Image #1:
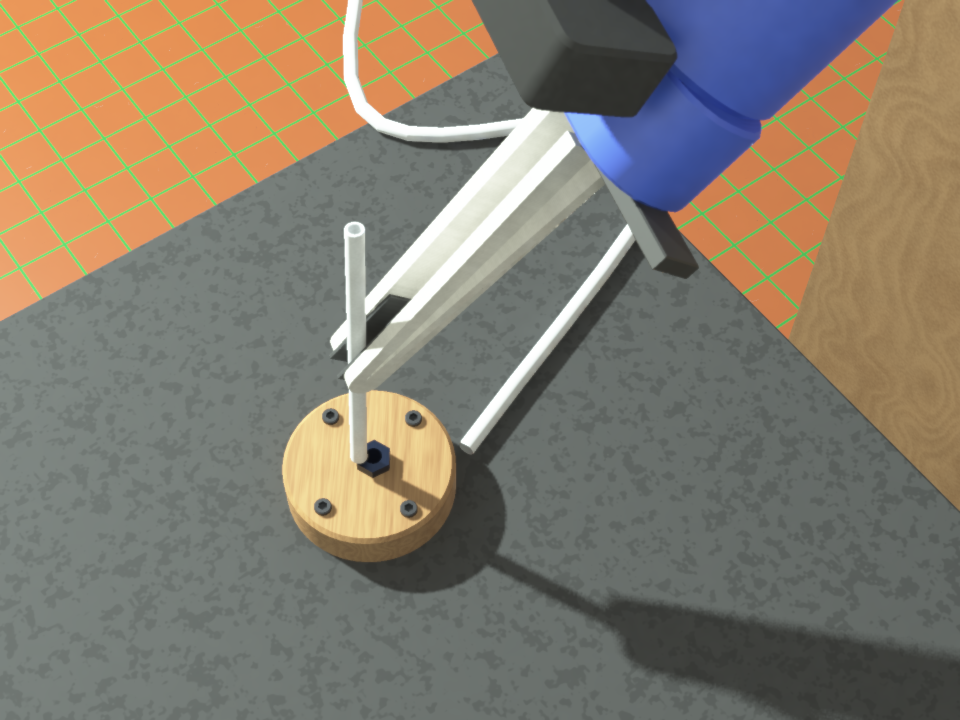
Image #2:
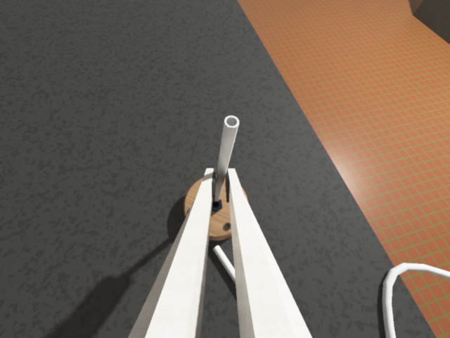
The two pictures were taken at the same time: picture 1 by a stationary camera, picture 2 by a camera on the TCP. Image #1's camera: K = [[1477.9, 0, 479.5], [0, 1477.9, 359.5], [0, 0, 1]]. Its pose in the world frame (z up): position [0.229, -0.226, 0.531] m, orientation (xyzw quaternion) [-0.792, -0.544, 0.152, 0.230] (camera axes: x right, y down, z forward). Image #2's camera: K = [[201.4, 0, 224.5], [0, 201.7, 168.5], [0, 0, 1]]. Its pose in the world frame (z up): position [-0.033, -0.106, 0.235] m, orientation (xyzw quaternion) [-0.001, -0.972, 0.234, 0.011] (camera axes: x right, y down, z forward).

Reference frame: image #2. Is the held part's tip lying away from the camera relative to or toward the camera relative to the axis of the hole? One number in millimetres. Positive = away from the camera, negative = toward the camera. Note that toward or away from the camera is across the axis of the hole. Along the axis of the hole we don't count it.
5.3
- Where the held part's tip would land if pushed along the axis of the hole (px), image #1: [359, 459]
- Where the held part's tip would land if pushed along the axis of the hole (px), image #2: [216, 199]
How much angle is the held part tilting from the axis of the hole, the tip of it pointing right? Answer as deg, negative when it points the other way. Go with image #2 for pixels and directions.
-4
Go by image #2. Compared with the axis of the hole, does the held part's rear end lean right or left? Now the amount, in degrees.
4 degrees right
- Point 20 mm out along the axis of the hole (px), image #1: [370, 429]
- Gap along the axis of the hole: 2.2 mm
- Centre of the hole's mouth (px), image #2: [215, 204]
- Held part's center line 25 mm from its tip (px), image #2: [217, 191]
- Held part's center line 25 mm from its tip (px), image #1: [358, 418]
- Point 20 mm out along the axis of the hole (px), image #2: [215, 197]
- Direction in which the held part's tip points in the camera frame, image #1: [-0.05, 0.60, 0.79]
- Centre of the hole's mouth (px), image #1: [373, 455]
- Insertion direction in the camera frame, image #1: [-0.01, 0.53, 0.85]
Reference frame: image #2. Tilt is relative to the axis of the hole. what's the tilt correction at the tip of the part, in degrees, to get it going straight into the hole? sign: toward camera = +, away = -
+5°
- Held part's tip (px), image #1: [358, 456]
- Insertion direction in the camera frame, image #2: [-0.02, 0.45, 0.89]
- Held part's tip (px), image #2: [216, 198]
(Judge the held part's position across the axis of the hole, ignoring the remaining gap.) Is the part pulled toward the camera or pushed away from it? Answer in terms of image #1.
pulled
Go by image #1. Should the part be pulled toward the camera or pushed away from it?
pushed
